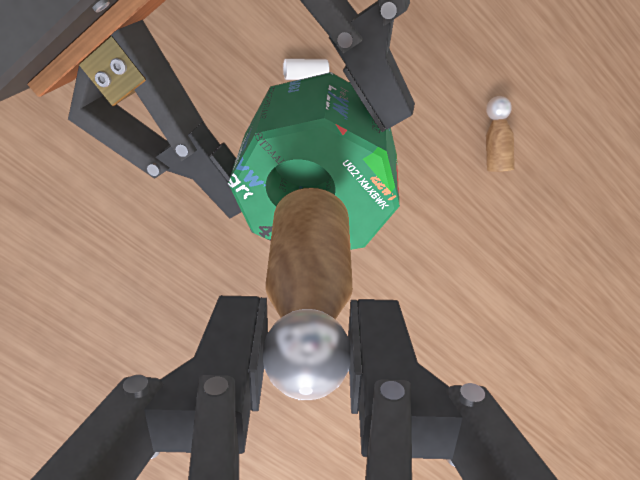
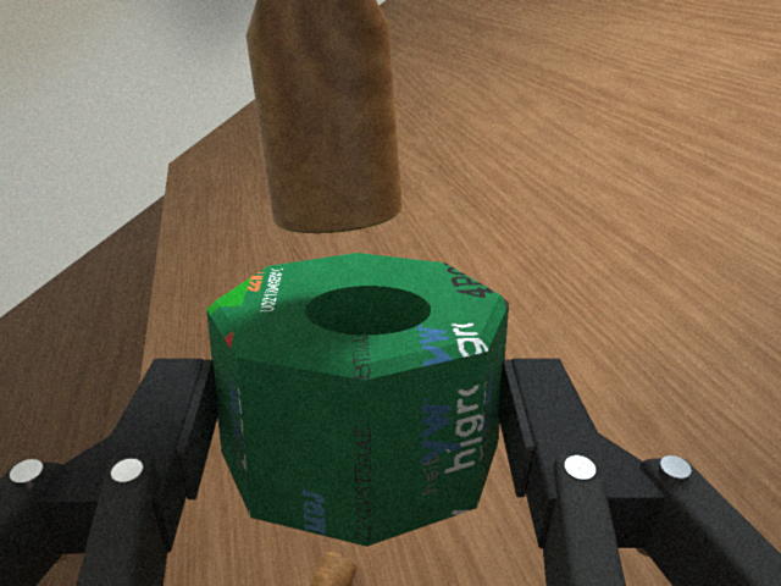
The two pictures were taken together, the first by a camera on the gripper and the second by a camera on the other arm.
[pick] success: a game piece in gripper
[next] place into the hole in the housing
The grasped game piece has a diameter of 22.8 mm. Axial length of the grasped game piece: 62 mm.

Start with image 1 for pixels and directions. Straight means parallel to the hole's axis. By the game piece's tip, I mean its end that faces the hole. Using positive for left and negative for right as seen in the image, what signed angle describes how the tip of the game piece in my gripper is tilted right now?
3.4°
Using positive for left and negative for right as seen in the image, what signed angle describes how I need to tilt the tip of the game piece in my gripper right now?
-3.4°
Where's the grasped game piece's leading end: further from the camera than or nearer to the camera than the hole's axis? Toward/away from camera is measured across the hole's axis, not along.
nearer
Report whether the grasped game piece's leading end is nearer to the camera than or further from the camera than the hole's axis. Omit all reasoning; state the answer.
nearer
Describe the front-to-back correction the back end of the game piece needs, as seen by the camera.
Leaning away from the camera
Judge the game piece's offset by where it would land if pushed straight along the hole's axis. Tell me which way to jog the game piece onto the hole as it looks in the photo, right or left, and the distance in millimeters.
Left, 4.8 millimeters
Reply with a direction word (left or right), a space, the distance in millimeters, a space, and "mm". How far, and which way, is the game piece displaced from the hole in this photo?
right 4.8 mm
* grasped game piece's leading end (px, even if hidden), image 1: (311, 218)
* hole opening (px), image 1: (300, 189)
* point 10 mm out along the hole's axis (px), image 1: (297, 207)
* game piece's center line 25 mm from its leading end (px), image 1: (309, 274)
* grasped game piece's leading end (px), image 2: (338, 214)
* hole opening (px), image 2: (368, 308)
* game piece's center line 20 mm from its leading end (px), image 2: (325, 97)
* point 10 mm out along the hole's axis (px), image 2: (367, 256)
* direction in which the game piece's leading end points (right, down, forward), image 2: [0.08, 0.92, 0.37]
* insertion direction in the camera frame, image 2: [-0.01, 0.93, 0.37]
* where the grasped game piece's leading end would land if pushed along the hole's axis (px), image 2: (340, 305)
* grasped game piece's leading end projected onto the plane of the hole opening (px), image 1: (315, 185)
